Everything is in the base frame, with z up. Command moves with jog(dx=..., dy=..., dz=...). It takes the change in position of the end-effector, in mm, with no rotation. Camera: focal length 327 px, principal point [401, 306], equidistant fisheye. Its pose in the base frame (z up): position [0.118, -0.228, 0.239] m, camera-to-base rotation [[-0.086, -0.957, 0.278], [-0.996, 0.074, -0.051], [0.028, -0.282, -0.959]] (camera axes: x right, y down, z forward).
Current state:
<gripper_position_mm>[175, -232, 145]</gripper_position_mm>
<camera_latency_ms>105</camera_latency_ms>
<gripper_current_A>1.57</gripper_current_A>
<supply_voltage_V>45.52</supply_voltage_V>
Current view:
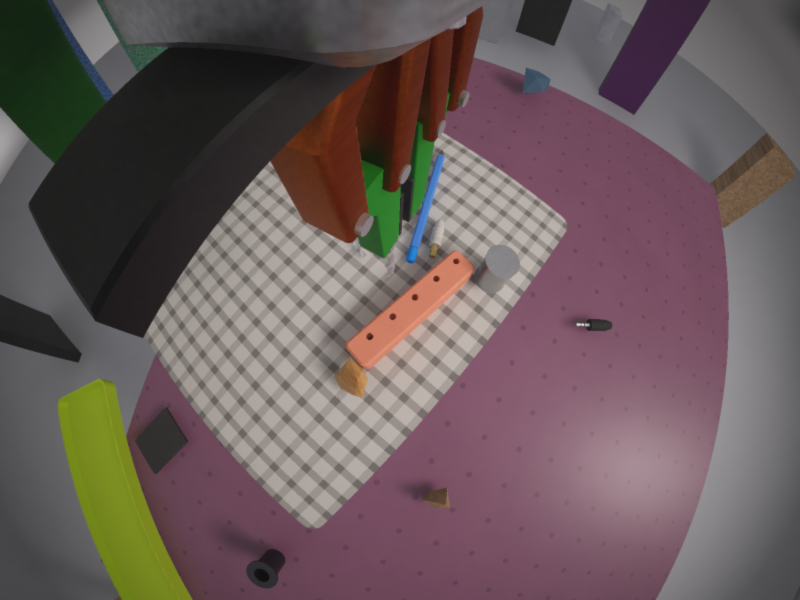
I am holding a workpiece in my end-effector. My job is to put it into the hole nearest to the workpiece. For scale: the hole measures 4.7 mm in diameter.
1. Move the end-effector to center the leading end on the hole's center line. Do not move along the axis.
jog(dx=-1, dy=-1, dz=0)
